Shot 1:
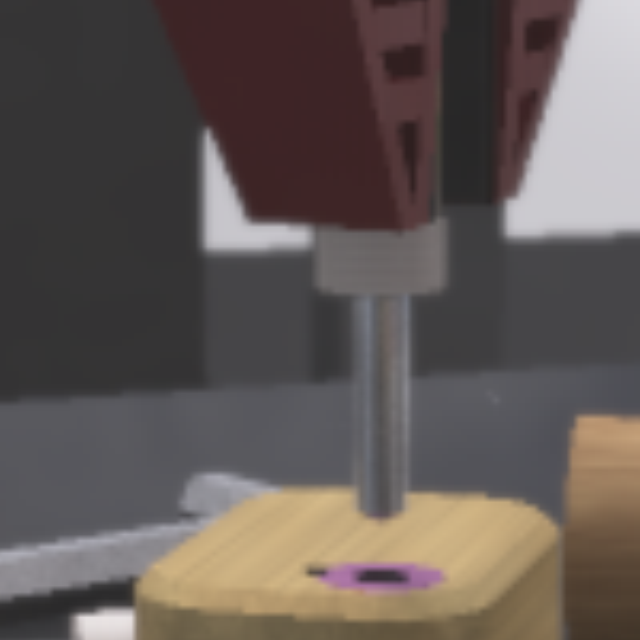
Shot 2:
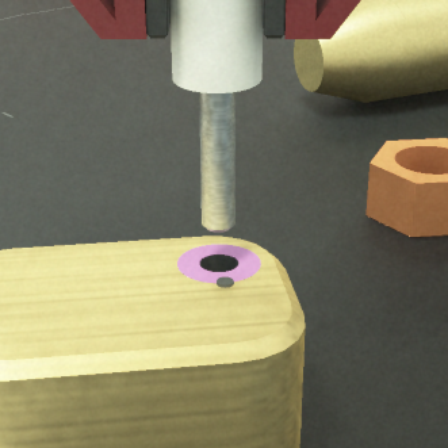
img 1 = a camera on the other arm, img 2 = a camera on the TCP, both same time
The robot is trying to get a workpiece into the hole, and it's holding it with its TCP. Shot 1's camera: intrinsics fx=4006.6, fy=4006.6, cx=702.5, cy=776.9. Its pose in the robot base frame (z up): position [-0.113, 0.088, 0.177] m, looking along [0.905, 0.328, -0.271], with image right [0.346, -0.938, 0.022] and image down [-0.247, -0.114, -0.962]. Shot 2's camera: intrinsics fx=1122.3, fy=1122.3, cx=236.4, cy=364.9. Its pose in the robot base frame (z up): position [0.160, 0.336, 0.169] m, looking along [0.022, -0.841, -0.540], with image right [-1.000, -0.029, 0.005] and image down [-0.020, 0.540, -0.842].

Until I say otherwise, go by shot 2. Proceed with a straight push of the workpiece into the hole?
Yes. It's lined up and straight, so guide it straight in.
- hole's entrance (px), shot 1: (381, 577)
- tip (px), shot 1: (381, 516)
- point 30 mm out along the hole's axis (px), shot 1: (381, 192)
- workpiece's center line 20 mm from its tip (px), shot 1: (379, 260)
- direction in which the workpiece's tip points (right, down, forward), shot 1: [-0.01, 0.96, 0.26]
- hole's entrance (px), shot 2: (219, 263)
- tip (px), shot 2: (218, 227)
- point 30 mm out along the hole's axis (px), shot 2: (217, 10)
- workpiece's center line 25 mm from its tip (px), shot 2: (216, 13)
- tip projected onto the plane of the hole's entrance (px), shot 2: (218, 263)
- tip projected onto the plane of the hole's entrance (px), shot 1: (381, 576)
